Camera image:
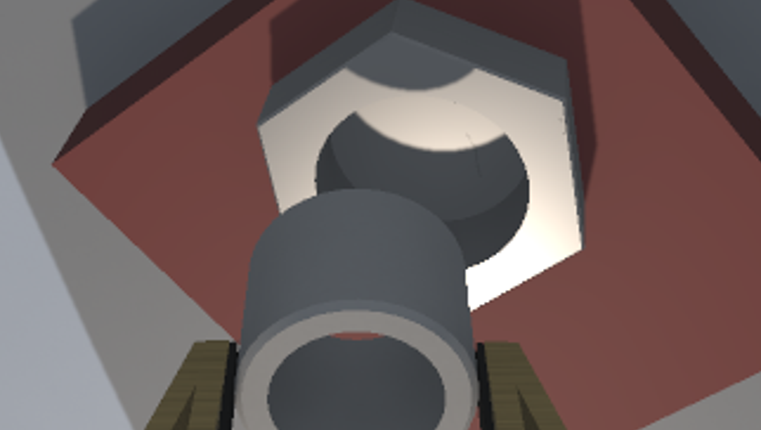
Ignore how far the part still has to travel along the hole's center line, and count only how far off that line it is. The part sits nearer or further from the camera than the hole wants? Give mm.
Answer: Nearer, 2.1 mm.
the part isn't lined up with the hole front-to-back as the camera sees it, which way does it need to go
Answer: back, away from the camera
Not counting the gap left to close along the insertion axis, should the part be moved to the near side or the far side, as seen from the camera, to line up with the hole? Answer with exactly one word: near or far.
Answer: far
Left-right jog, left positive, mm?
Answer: -5.5 mm
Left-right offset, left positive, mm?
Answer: 5.5 mm
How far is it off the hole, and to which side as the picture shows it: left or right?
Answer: 5.5 mm to the left
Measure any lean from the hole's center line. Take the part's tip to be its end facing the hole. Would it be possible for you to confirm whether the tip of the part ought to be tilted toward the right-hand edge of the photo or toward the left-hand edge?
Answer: It ought to be tilted toward the right-hand edge.
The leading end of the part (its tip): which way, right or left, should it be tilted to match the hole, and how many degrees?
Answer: Right, 8°
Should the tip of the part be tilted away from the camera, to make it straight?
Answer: No
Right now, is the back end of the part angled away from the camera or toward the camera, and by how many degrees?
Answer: Toward the camera, 2 degrees
